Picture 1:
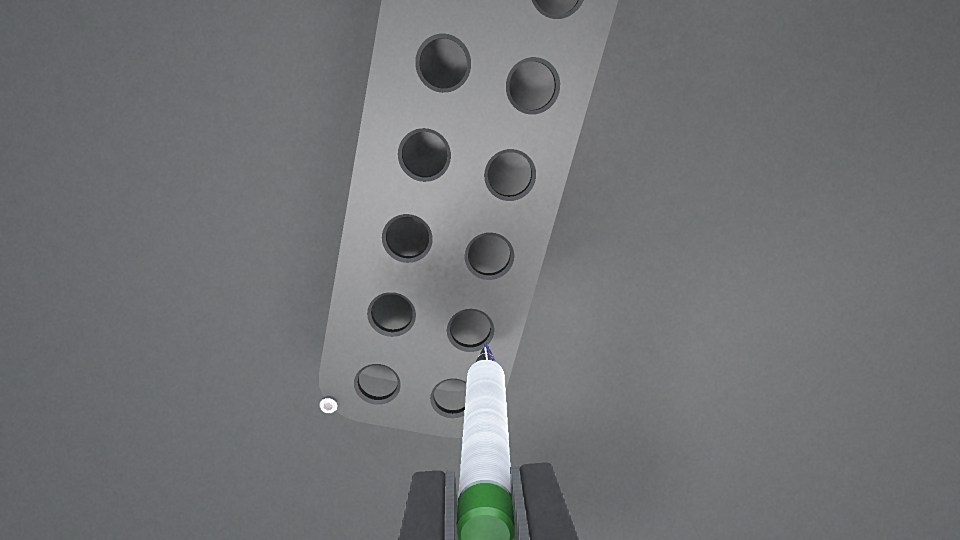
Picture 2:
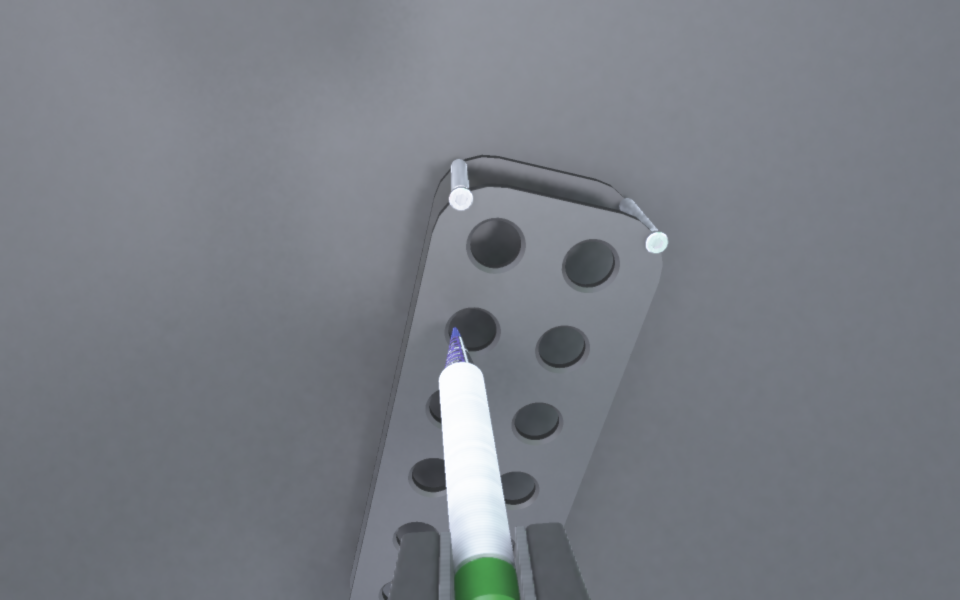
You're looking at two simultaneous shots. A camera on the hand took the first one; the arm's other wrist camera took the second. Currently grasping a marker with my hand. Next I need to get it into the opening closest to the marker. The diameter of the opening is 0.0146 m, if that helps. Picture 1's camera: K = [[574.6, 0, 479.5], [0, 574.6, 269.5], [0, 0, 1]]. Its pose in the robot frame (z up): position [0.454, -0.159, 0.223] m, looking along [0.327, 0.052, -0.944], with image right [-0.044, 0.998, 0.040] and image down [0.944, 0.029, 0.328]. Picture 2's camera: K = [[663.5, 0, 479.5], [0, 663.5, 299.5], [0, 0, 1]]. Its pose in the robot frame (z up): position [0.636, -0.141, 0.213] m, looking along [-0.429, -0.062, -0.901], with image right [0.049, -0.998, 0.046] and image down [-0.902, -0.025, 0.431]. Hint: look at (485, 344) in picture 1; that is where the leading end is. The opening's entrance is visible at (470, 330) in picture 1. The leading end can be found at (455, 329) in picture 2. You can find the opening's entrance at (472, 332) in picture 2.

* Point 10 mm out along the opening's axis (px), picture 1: (471, 343)
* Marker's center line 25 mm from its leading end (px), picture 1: (485, 376)
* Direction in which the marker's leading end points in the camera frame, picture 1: [0.01, -0.27, 0.96]
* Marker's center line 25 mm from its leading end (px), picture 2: (461, 379)
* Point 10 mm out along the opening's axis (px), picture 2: (473, 349)
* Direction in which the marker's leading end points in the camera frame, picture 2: [-0.10, -0.49, 0.87]
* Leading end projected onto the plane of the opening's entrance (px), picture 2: (454, 322)
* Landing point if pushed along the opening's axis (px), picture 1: (485, 339)
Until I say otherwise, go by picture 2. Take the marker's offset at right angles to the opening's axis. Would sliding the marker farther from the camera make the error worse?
No
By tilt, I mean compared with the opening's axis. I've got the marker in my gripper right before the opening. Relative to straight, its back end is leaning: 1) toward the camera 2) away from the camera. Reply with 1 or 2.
2
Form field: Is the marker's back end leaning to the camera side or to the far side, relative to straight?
The back end leans 4° to the far side.
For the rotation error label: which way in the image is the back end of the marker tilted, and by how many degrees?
Right, 3°
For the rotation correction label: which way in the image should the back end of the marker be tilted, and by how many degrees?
Left, 3°
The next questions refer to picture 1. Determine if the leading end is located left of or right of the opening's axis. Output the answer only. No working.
Right
